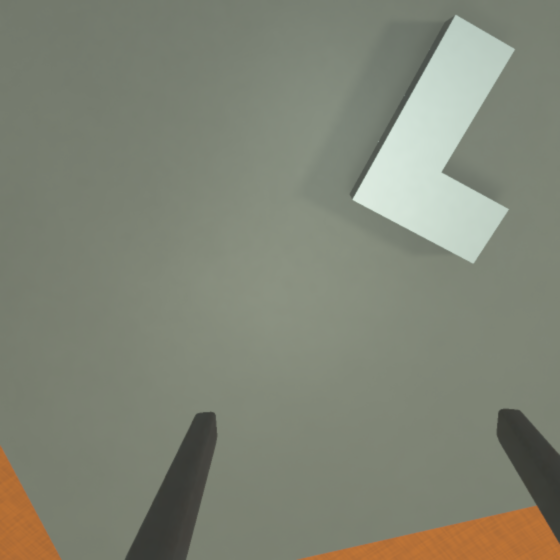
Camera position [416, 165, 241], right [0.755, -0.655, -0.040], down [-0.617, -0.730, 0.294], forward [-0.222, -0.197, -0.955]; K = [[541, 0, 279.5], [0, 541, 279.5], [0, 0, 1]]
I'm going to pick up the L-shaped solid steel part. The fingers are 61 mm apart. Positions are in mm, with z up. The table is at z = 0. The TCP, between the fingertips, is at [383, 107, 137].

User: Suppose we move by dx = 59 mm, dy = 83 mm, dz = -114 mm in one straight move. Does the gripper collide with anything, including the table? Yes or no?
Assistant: No
